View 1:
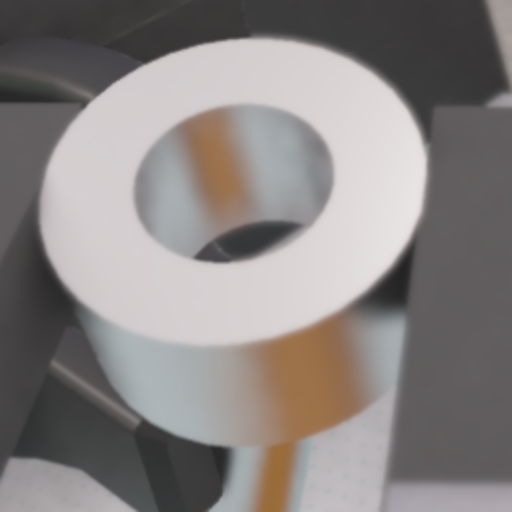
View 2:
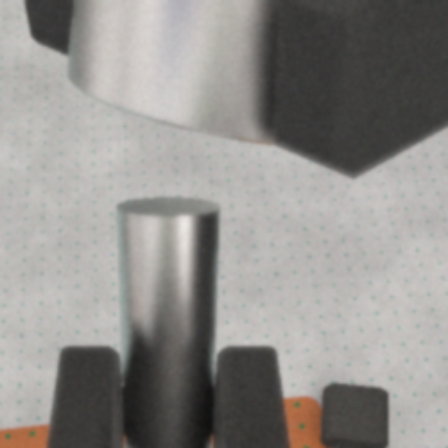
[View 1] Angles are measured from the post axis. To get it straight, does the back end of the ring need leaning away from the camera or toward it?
Away from the camera

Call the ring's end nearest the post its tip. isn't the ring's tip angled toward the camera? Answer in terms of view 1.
no

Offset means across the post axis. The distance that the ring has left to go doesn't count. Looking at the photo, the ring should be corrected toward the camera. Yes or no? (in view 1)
No

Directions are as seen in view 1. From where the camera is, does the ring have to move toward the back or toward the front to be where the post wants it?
back

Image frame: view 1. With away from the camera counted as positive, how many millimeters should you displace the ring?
4.7 mm

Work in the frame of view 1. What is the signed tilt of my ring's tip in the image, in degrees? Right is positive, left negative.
12°

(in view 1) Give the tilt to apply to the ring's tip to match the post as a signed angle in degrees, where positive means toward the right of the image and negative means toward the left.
-12°

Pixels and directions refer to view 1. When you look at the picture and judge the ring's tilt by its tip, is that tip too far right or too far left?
The tip is too far right.

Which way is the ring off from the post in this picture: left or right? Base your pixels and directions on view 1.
left

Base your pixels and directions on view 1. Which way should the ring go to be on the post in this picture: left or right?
right

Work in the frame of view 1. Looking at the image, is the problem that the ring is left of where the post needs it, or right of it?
It's left of it.
